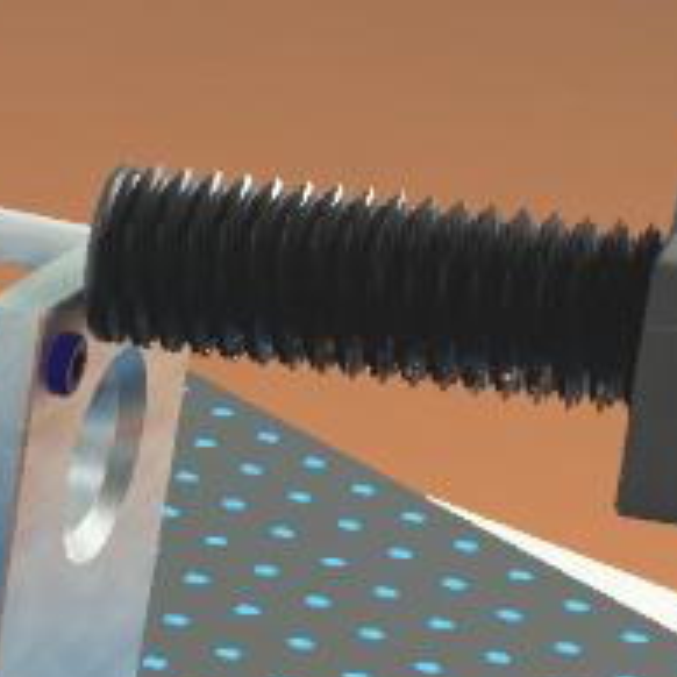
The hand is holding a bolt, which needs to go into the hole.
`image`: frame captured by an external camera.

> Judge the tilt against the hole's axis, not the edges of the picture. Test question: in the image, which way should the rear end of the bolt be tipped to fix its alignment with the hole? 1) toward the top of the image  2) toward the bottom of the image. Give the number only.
2
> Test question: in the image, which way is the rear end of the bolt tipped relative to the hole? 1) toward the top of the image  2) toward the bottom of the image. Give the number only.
1
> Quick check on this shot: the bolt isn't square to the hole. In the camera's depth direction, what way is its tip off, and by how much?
Toward the camera, 3°
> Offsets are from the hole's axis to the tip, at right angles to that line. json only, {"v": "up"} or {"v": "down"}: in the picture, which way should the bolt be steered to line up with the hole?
{"v": "down"}
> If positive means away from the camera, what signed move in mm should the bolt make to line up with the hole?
+17 mm
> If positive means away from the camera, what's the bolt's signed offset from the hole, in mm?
-17 mm
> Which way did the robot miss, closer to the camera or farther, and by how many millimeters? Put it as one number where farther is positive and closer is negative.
-17 mm
